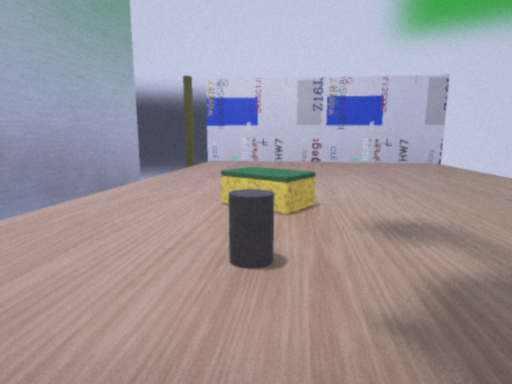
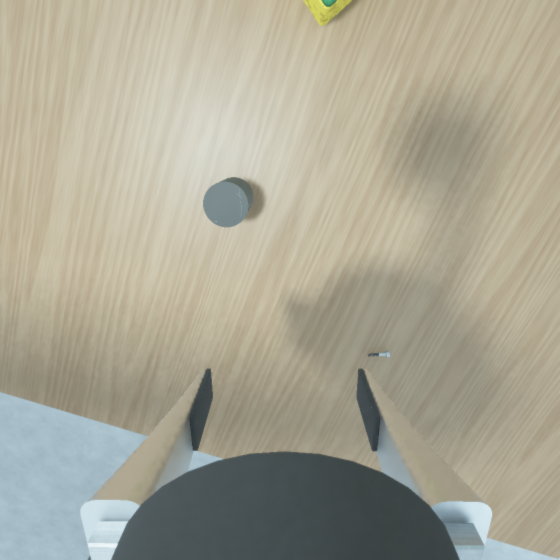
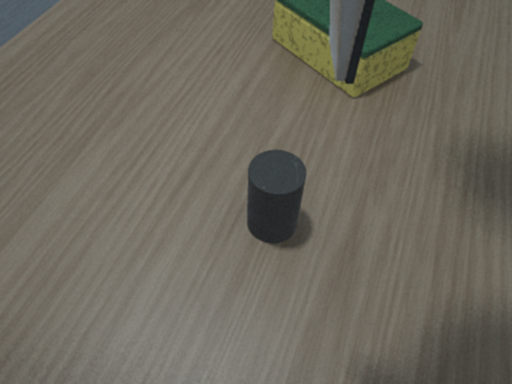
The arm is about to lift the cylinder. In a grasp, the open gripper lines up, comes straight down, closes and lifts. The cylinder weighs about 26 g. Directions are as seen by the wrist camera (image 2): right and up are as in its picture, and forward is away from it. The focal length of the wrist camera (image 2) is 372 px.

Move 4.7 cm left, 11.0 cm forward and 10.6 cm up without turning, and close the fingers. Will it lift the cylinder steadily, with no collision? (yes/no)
yes
